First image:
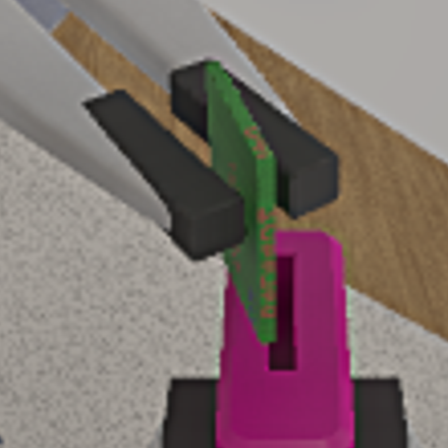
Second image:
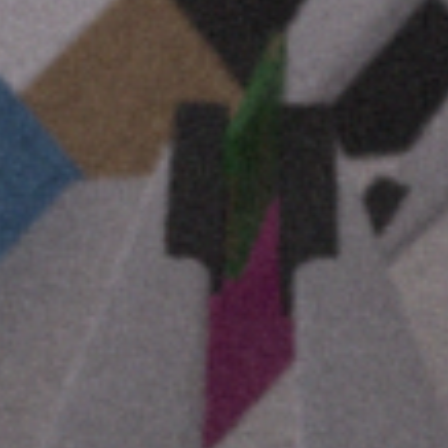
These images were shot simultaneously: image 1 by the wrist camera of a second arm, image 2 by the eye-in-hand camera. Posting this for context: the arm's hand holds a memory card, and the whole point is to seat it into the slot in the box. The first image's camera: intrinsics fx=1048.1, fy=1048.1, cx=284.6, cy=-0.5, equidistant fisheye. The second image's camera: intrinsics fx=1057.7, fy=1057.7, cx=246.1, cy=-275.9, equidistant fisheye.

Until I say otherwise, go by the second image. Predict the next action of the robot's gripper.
Turn the memory card 19 deg clockwise, as seen from its tail end. Move the memory card 6 mm to the left and 1 mm further from the camera. Then guide it straight in.
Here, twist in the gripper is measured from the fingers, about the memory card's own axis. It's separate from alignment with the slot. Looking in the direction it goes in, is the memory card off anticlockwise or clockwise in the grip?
clockwise
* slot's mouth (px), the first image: (281, 307)
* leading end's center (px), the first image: (242, 288)
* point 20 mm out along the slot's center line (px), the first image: (281, 205)
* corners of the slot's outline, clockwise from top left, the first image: (269, 252), (293, 252), (294, 368), (267, 368)
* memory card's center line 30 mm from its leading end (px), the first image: (237, 119)
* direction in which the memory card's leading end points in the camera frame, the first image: [0.00, 0.89, 0.46]
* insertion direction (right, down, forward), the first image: [0.00, 0.89, 0.46]
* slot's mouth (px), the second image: (218, 246)
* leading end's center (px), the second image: (256, 227)
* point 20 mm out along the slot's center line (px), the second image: (217, 164)
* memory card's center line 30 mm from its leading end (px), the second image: (258, 92)
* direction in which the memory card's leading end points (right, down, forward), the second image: [0.00, 0.93, 0.36]
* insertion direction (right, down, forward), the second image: [0.00, 0.93, 0.36]
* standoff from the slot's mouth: 6 mm
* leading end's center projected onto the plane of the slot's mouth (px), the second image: (255, 252)
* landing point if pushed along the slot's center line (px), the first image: (243, 319)
